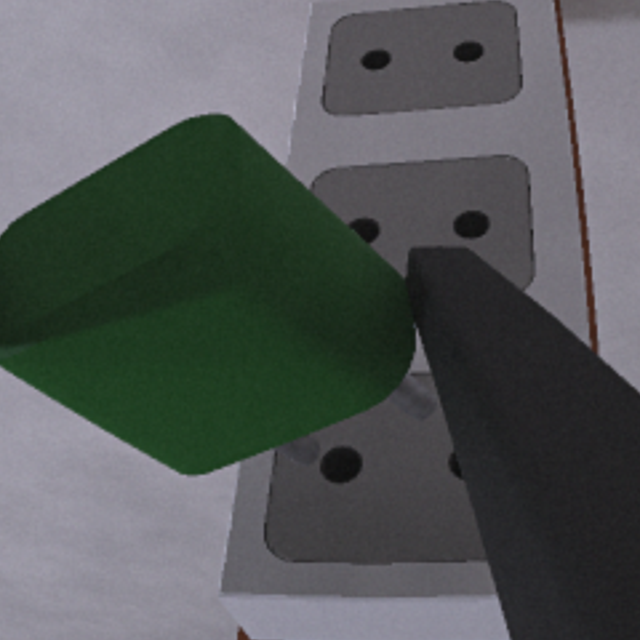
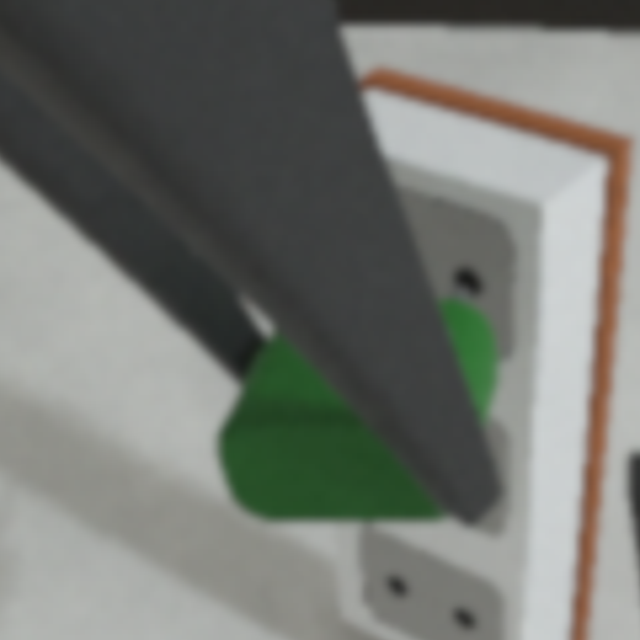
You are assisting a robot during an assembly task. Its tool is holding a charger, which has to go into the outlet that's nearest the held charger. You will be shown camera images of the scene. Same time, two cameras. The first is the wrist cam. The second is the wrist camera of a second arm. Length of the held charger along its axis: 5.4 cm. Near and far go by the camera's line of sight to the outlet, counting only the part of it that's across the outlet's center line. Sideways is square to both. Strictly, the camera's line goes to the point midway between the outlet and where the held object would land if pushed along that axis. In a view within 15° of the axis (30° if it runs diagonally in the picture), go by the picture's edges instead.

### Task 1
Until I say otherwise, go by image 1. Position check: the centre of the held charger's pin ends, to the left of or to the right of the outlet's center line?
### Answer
left
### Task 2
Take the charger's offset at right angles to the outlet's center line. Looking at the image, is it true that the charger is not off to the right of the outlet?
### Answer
Yes
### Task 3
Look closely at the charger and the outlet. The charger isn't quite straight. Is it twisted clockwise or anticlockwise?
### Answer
anticlockwise
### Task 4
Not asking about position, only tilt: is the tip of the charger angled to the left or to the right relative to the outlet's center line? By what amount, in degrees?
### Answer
right, 24°
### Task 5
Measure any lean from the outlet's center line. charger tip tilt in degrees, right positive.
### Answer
24
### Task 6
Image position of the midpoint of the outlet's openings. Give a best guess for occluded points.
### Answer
[405, 463]
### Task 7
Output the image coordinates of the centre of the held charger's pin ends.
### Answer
[365, 431]
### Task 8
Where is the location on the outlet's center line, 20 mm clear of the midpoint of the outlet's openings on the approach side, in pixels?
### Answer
[386, 395]
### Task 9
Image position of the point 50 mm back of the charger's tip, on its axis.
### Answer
[115, 251]
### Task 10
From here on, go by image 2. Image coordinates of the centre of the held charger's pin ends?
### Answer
[408, 298]
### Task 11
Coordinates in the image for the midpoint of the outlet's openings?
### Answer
[425, 267]
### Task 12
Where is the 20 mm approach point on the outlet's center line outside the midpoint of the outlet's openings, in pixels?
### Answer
[362, 316]
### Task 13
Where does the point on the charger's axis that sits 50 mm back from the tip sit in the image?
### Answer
[343, 458]
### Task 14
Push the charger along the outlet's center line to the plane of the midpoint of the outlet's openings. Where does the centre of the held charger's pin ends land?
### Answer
[443, 271]
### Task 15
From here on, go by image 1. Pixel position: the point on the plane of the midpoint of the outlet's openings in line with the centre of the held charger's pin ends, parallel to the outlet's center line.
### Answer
[377, 467]
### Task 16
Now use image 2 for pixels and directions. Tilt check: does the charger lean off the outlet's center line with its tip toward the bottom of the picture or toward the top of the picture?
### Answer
up
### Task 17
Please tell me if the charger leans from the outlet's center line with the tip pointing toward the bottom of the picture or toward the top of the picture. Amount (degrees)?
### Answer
up, 15°
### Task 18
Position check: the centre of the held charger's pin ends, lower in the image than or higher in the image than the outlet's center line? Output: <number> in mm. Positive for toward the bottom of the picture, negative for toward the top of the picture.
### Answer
2.7
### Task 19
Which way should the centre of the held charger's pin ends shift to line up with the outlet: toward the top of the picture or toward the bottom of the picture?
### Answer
up
